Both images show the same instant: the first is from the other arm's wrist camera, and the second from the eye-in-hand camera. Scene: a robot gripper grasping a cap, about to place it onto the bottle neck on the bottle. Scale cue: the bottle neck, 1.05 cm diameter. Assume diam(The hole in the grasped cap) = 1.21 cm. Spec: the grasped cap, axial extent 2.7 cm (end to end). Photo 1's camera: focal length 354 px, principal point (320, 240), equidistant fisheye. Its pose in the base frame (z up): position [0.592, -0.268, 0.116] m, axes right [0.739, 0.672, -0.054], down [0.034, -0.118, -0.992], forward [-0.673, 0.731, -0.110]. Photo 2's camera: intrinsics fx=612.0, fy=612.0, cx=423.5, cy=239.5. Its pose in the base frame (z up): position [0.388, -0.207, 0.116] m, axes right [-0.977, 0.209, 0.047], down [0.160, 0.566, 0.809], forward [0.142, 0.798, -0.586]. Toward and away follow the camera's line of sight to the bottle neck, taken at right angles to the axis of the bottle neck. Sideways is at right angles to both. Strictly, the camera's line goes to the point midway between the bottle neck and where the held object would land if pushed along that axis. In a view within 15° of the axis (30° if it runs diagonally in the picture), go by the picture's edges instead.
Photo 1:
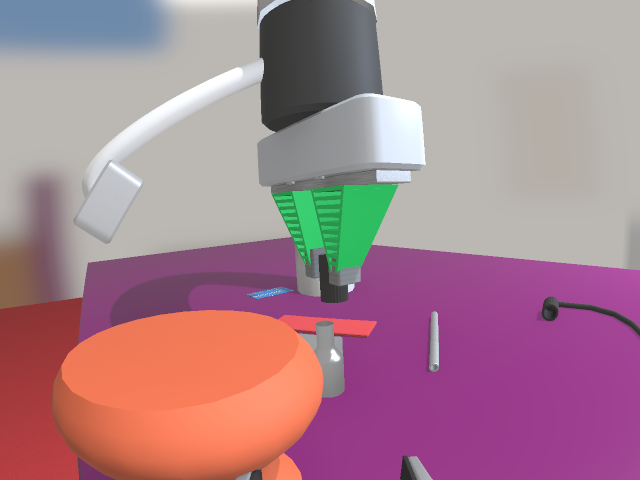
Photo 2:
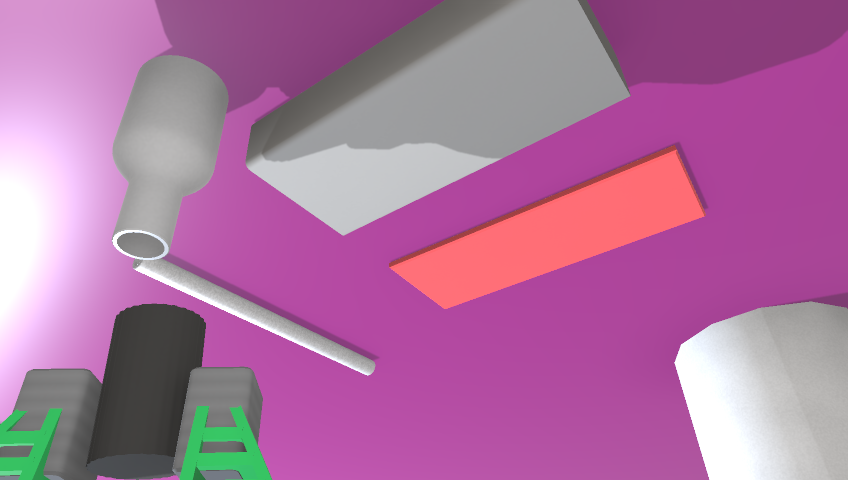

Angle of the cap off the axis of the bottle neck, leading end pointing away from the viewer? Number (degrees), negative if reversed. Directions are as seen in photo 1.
-4
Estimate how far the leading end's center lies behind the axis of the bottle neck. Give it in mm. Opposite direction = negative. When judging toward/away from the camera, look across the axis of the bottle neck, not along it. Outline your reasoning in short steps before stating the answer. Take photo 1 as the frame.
Photo 1: leading end at (334, 300), bottle neck at (324, 323)
Photo 2: leading end at (161, 323), bottle neck at (140, 245)
Let g be the gap along the axis, d the offset away from photo 1's camera, and s the offset to the right in photo 1
s ≈ 6.7 mm
In photo 1 it looks 13.7 mm out along the axis: 0.94 g + 0.34 d - 0.01 s = 13.7
In photo 2 it looks 7.3 mm across the axis (right is positive): 0.99 d - 0.14 s = 7.3
Solving: g = 11.6 mm, d = 8.3 mm
Final answer: 8.3
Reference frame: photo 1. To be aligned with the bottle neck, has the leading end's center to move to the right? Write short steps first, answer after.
Leading end at (334, 300), bottle neck at (324, 323)
Gap along the axis ≈ 11.6 mm
Pushed straight on, it lands at (335, 318)
Its miss has a component of 11.2 px to the right
Scale that way ≈ 1.68 px/mm
Offset = 11.2 / 1.68 = 6.7 mm
Final answer: No
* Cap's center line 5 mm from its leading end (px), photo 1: (334, 291)
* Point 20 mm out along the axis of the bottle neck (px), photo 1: (322, 290)
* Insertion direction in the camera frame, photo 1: [0.05, 0.99, 0.11]
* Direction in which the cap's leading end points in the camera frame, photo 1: [0.06, 1.00, 0.04]
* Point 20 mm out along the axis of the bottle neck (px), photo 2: (115, 338)
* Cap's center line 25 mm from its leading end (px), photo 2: (141, 453)
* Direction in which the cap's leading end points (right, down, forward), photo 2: [-0.10, -0.83, 0.55]
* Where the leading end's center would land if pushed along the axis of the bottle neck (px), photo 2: (173, 273)
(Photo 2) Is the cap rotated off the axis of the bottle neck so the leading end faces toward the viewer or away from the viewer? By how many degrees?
Toward, 1°
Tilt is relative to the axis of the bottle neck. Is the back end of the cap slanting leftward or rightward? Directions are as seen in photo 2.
It slants rightward.
